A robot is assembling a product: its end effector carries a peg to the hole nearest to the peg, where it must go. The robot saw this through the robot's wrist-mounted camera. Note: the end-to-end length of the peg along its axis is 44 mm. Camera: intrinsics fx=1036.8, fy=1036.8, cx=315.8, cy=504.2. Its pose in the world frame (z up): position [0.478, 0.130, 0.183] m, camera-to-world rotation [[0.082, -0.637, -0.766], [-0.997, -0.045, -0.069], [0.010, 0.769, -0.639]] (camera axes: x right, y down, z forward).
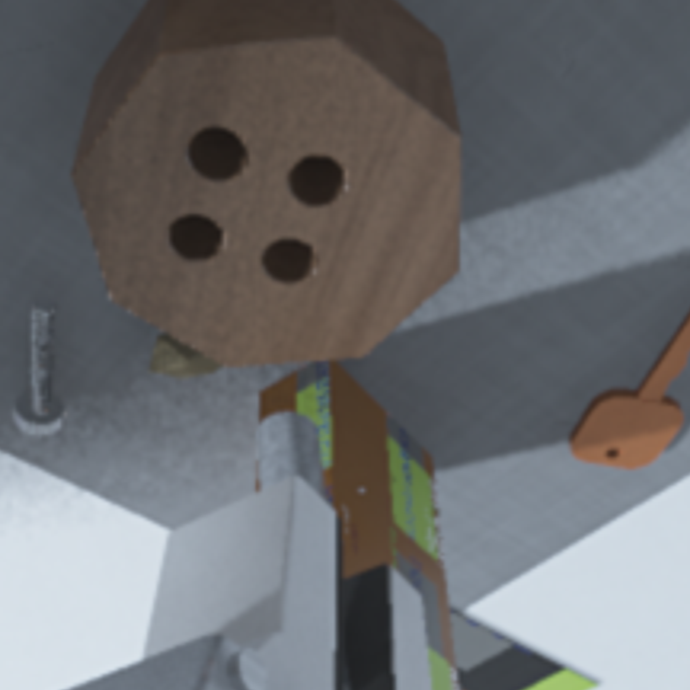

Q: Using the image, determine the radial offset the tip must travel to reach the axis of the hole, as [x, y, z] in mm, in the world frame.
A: [0.1, -0.1, 0.0]

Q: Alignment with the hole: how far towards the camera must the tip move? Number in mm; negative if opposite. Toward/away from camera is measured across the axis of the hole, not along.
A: +0.1

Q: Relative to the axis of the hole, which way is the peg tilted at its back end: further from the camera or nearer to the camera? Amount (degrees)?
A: 3.3° further

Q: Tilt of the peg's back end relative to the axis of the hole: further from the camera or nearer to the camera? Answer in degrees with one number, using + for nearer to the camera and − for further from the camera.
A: -3.3

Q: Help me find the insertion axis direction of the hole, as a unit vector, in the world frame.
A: [0.00, 0.00, -1.00]

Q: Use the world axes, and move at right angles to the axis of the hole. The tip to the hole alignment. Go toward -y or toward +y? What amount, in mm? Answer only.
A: 0.1 mm -y
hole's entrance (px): [289, 261]
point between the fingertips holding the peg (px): [298, 567]
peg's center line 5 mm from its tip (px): [289, 458]
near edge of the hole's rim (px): [289, 238]
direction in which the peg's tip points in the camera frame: [-0.09, -0.80, 0.59]
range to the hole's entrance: 18.9 cm
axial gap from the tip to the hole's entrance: 42.0 mm
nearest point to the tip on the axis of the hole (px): [287, 432]
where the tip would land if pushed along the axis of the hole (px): [288, 262]
